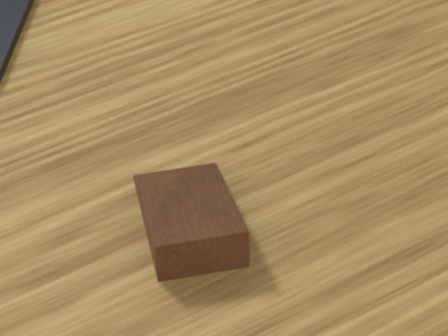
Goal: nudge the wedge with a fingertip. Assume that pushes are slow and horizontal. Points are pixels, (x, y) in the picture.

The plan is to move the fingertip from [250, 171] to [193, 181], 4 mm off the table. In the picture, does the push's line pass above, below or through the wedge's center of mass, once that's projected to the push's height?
Above it

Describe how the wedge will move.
It slides, and turns counterclockwise by about 20° (seen from above).
